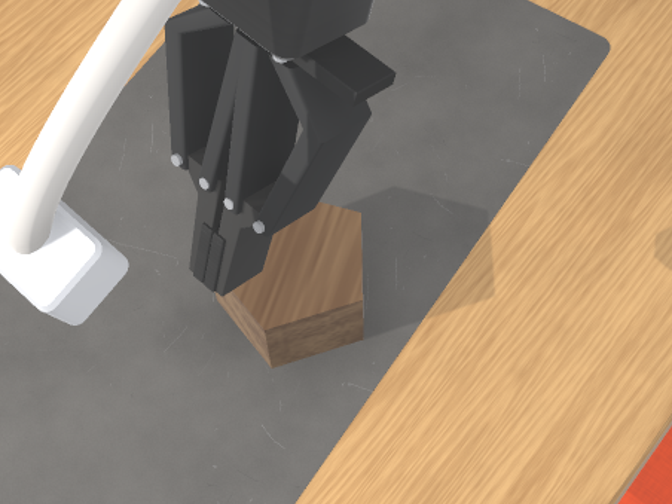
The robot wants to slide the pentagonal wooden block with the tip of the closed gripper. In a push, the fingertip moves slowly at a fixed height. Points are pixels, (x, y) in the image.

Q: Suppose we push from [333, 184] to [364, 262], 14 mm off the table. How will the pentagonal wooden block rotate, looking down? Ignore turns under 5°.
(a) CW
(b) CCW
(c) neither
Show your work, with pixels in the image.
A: In the image, it goes mostly down.
The center of mass is at [295, 278]. Projected to the push's height, it's at [296, 284].
The push's line passes right of the center of mass.
Pushing down, right of the center of mass, turns it clockwise.
Answer: a
